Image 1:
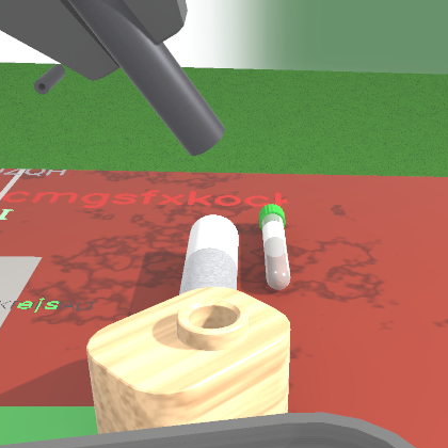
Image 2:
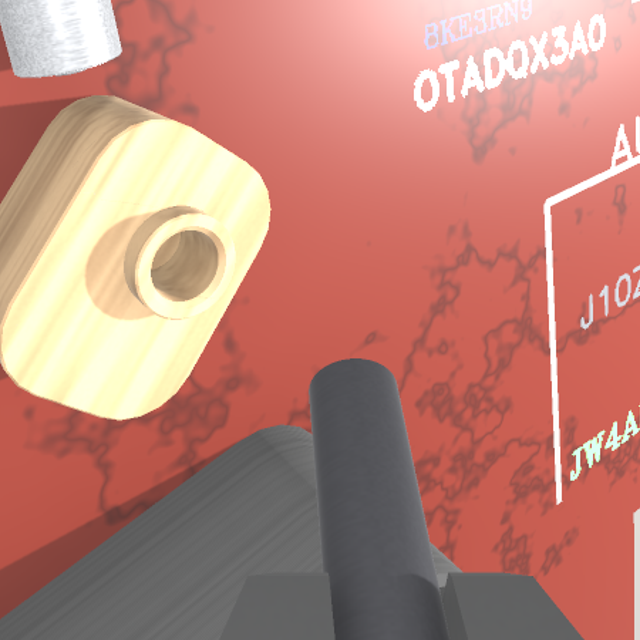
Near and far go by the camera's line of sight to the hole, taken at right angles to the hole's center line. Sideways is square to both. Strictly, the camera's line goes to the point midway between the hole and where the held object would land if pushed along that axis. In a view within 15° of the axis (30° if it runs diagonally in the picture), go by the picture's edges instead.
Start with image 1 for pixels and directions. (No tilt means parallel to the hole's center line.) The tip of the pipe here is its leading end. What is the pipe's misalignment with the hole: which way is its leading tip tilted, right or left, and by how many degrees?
Right, 33 degrees
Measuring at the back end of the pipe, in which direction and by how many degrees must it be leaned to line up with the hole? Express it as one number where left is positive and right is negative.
-33°
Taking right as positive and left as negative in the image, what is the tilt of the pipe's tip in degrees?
33°
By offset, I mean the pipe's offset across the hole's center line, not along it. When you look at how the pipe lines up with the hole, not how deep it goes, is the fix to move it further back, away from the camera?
No
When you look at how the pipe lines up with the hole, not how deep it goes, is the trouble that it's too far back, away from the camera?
Yes
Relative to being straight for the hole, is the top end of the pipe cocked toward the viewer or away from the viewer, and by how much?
Toward the viewer, 11°
